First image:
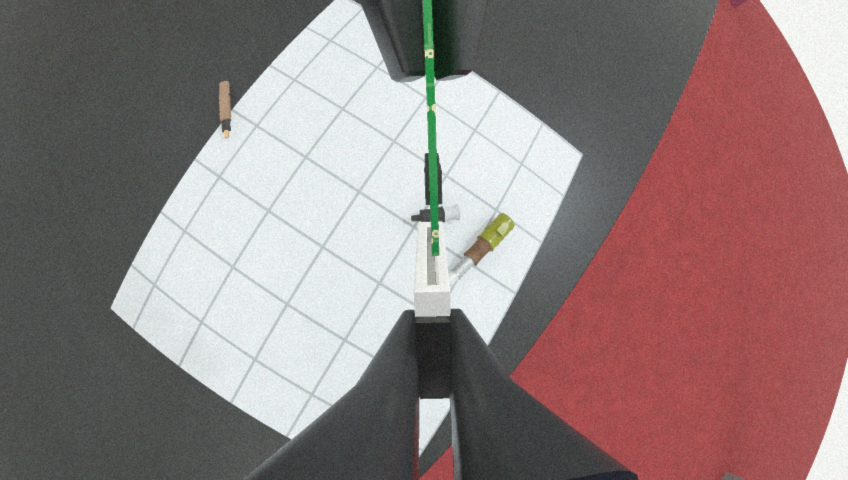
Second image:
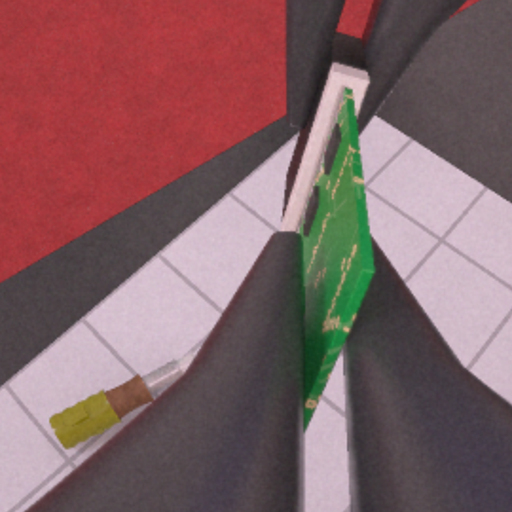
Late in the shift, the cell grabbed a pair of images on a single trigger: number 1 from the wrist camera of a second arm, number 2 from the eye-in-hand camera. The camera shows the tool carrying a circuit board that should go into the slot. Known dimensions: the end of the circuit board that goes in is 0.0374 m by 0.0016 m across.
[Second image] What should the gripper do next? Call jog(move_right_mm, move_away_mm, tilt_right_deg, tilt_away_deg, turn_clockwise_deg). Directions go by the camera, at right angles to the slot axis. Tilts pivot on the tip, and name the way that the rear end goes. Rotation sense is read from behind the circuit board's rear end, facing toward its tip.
jog(0.0, 3.6, 0, 0, 0)
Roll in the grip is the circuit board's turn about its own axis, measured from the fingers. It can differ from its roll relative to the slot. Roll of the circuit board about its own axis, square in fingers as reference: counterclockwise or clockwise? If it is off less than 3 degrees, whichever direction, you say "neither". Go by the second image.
clockwise
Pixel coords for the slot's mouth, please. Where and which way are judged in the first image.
(430, 249)
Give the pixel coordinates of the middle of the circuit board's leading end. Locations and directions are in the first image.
(433, 225)
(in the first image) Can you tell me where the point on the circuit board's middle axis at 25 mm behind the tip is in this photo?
(430, 127)
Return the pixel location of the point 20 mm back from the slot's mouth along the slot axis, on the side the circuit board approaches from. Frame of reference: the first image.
(428, 177)
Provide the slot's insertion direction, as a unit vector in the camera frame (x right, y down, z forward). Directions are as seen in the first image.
[0.03, 0.92, 0.39]
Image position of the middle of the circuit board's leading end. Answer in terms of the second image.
(322, 167)
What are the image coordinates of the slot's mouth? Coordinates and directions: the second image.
(322, 165)
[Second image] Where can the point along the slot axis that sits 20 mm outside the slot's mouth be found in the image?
(322, 208)
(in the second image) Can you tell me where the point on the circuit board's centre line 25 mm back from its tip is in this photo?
(322, 228)
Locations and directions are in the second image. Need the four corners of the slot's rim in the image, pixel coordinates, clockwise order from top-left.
(342, 88), (352, 90), (303, 235), (295, 232)
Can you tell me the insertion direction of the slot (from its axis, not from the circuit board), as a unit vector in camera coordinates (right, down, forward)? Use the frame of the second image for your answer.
[0.02, -0.34, 0.94]
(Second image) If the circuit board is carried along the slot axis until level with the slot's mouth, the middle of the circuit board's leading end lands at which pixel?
(322, 151)
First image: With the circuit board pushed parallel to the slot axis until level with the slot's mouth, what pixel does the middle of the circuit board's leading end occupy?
(434, 254)
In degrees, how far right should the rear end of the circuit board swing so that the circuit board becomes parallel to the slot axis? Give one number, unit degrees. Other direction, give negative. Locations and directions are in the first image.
0
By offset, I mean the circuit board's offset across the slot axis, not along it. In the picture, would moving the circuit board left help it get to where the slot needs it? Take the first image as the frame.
Yes
